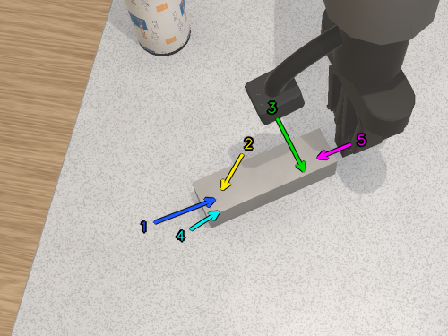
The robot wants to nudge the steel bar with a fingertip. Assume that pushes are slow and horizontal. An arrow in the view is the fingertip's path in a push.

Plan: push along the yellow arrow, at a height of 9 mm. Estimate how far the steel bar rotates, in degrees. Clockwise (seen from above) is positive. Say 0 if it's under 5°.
-16
